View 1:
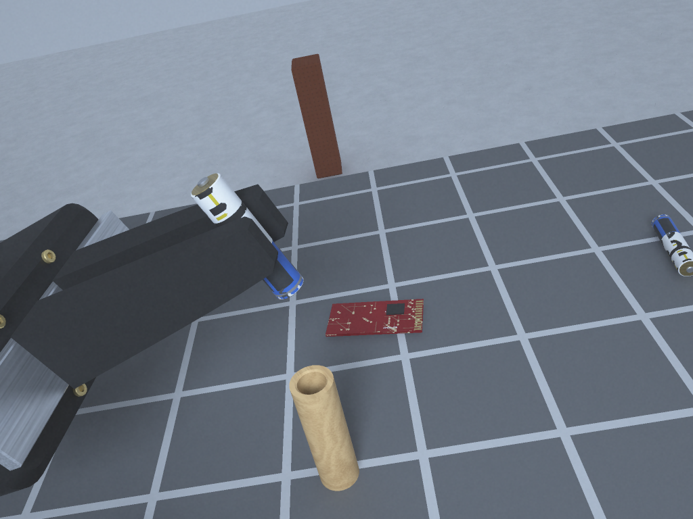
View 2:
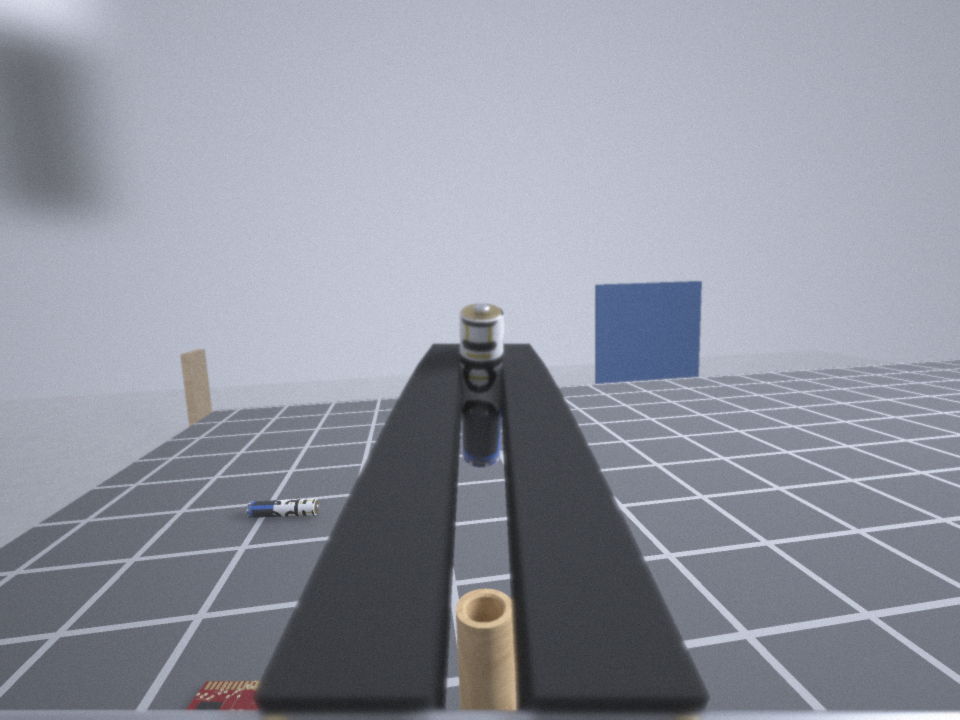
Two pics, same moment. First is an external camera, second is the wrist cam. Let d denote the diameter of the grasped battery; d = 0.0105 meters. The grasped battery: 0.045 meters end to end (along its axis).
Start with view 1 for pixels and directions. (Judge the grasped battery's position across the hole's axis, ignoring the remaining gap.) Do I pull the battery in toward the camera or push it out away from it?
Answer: Push it out away from the camera, 1.6 mm.
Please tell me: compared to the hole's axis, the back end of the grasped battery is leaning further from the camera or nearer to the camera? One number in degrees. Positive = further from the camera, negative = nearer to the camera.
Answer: 6
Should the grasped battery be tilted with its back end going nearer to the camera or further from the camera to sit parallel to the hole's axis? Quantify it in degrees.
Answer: nearer, 6°
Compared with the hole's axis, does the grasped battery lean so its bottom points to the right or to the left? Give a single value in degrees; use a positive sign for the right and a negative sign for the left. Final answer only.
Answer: 20
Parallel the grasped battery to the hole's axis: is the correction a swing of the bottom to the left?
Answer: yes
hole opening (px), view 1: (311, 381)
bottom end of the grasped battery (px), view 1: (290, 288)
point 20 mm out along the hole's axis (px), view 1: (298, 342)
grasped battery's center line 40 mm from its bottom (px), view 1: (213, 194)
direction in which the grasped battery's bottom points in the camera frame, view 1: [0.51, 0.70, 0.49]
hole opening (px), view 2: (484, 607)
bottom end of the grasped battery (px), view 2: (481, 455)
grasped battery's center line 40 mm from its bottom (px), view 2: (481, 326)
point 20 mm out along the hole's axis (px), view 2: (482, 542)
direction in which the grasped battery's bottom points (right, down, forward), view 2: [0.00, 0.88, 0.48]
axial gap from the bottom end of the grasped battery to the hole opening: 4.42 cm
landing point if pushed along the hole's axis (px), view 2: (486, 600)
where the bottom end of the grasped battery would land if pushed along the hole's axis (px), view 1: (319, 382)
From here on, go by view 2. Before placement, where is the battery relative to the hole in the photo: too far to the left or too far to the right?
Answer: It's too far to the right.
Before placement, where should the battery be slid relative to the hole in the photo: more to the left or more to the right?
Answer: It should be slid more to the left.
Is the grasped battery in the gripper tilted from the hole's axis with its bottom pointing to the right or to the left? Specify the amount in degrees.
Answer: left, 1°
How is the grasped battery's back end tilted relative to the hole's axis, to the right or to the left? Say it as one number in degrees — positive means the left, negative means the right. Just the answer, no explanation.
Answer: -1
